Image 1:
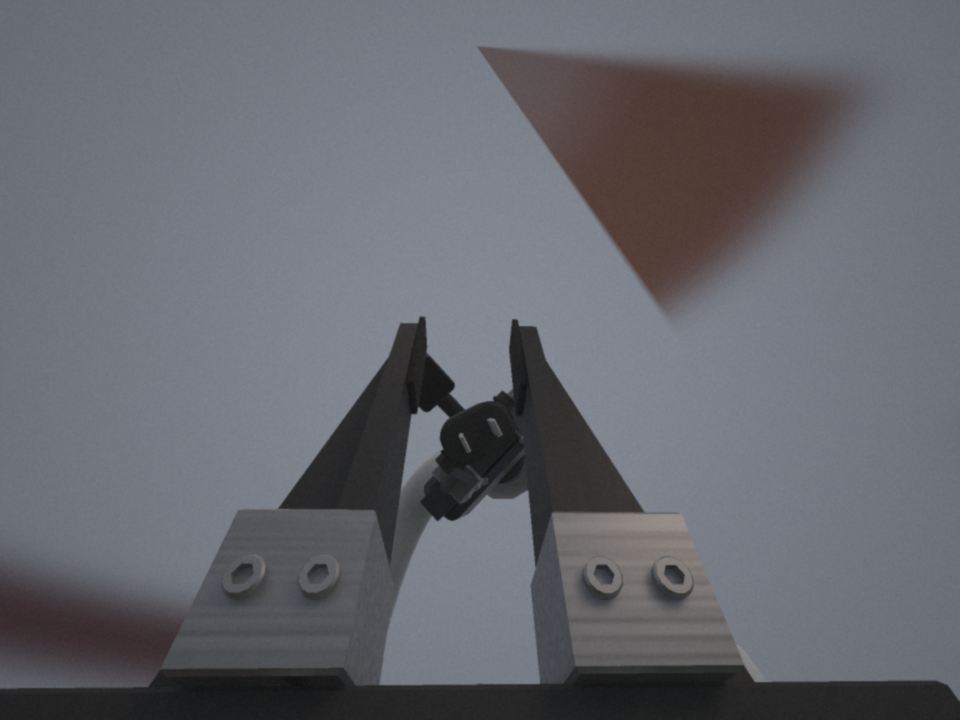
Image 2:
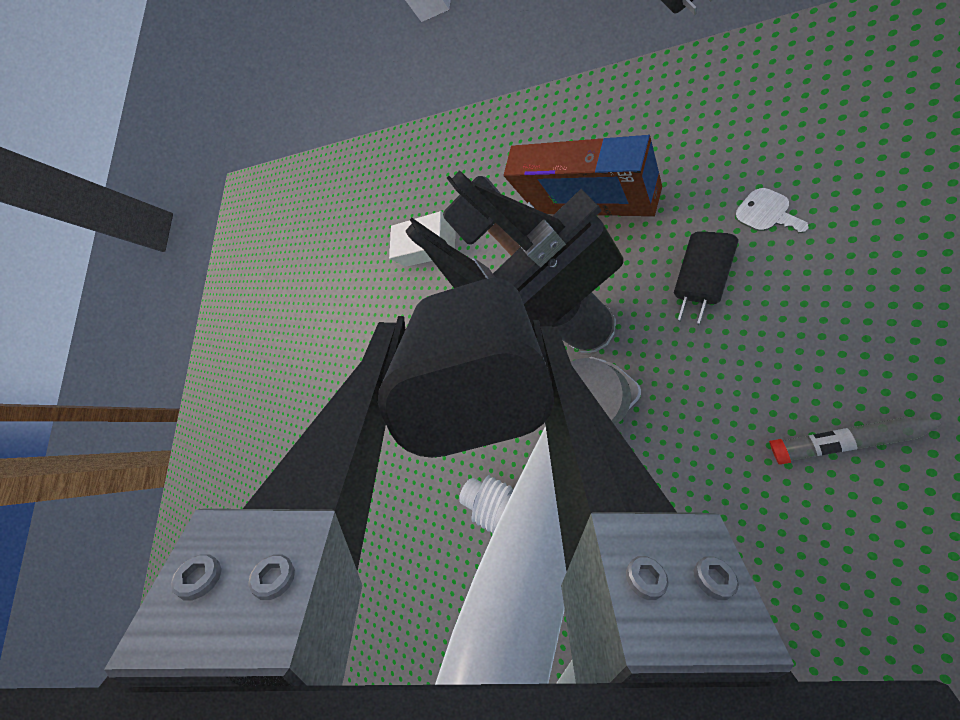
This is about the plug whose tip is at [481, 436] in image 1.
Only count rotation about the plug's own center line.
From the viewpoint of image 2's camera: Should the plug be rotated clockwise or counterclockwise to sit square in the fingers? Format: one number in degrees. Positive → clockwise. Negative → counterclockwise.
19

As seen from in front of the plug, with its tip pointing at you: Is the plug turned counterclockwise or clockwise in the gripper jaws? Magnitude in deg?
clockwise, 19°

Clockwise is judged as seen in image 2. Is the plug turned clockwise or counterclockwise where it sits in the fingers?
counterclockwise
